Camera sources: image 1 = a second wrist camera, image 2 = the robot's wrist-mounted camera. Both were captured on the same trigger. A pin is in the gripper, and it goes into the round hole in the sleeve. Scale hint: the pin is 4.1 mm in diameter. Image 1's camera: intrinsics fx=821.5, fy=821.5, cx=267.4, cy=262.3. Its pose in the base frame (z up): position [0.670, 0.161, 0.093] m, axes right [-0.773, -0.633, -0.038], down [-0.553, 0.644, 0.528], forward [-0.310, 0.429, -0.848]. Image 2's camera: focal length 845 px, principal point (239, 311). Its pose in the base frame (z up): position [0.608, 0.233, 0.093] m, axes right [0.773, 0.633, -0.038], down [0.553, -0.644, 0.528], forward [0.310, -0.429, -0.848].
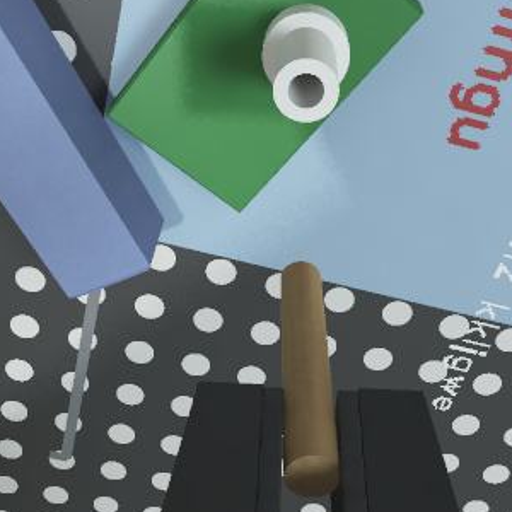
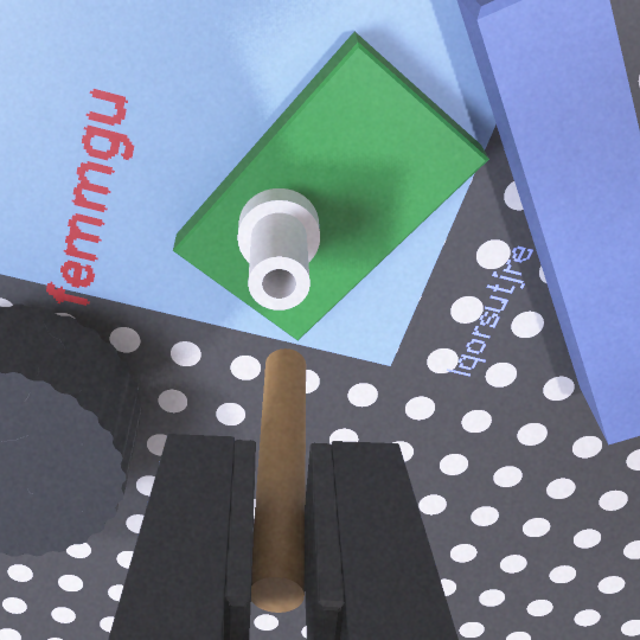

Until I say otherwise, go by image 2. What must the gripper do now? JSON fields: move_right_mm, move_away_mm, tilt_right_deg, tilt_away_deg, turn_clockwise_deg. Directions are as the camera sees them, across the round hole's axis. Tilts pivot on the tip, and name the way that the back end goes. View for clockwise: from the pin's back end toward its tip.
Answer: {"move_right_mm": -0.7, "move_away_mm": 8.5, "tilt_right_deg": 2, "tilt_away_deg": -2, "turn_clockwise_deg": 0}
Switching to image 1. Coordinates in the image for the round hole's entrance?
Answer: (306, 91)
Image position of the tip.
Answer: (300, 278)
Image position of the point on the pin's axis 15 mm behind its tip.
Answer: (305, 368)
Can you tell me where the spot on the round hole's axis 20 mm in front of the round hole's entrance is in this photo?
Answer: (306, 156)
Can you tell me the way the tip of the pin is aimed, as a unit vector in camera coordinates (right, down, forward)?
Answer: [0.00, -0.49, 0.87]
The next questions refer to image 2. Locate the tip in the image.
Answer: (285, 365)
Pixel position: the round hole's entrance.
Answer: (279, 283)
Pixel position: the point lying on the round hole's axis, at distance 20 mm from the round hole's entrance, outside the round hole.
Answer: (279, 368)
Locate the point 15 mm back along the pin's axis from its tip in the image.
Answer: (281, 471)
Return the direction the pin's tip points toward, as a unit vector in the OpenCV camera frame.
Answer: [0.07, -0.56, 0.83]
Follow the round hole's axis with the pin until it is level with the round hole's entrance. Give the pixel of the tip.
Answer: (283, 228)
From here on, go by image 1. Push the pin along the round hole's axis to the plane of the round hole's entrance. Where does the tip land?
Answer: (301, 151)
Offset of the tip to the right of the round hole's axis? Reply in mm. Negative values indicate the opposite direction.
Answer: -0.6
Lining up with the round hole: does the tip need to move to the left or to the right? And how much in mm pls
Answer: 0.6 mm right
